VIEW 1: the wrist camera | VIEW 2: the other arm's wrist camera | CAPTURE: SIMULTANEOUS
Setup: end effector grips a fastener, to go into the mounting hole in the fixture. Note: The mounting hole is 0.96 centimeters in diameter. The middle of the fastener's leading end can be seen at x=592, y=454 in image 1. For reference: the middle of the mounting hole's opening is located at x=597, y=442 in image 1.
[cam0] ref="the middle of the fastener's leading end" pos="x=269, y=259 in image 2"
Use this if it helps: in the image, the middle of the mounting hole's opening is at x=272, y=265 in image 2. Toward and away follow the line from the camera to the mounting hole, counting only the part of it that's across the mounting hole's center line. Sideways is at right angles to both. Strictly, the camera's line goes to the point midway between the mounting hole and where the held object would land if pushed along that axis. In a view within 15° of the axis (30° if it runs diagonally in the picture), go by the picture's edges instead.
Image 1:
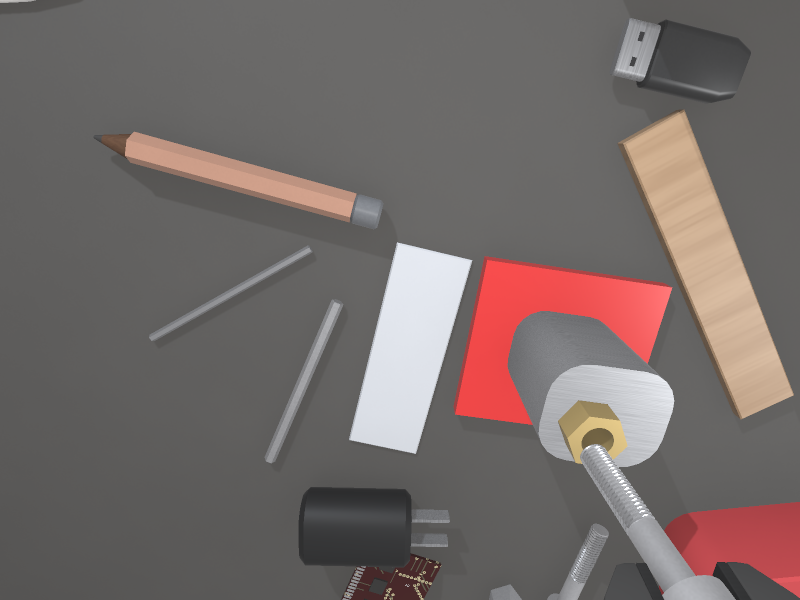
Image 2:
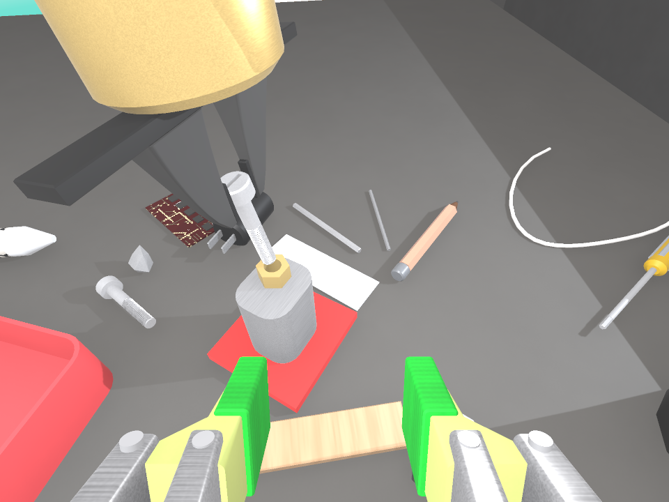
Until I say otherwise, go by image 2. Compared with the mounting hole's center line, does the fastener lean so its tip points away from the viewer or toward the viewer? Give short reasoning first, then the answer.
Tip at x=269, y=259
50 mm back along its center line: x=236, y=189
If it were straight, that would be at x=251, y=184
The difference has a component of 1.8 px toward the viewer
At about 1.36 px/mm, that's 1.8 / 1.36 = 1.3 mm
Its back end leans asin(1.3 / 50) = 1° that way, so its tip points away from the viewer
Final answer: Away
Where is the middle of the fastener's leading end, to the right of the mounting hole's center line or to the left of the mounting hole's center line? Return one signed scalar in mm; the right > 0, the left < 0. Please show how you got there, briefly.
Tip at x=269, y=259, mounting hole at x=272, y=265
Gap along the axis ≈ 2.0 mm
Pushed straight in, it lands at x=269, y=261
Its miss has a component of 1.9 px to the left
Scale that way ≈ 1.88 px/mm
Offset = 1.9 / 1.88 = 1.0 mm
Final answer: -1.0
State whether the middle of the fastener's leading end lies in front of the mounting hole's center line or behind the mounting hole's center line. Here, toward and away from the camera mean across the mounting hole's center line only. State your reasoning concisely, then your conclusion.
Image 2: tip at x=269, y=259, mounting hole at x=272, y=265
Image 1: tip at x=592, y=454, mounting hole at x=597, y=442
Let g be the gap along the axis, d the offset away from image 2's camera, and s the offset to the right in image 2
s ≈ -1.0 mm
In image 2 it looks 3.7 mm out along the axis: 0.67 g + 0.75 d = 3.7
In image 1 it looks -3.1 mm across the axis (right is positive): -1.0 d - 0.07 s = -3.1
Solving: g = 2.0 mm, d = 3.2 mm
Final answer: Behind
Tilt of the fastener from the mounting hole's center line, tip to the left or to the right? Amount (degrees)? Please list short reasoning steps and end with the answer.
Tip at x=269, y=259
50 mm back along its center line: x=236, y=189
If it were straight, that would be at x=251, y=184
The difference has a component of 16.7 px to the left
At about 2.33 px/mm, that's 16.7 / 2.33 = 7.2 mm
Its back end leans asin(7.2 / 50) = 8° that way, so its tip points to the right
Final answer: 8° right
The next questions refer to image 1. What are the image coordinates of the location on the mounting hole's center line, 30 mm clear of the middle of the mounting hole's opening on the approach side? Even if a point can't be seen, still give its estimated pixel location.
x=642, y=512
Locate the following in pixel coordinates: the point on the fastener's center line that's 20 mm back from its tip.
x=627, y=505
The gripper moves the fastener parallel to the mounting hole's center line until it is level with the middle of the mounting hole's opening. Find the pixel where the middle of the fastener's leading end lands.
x=590, y=450
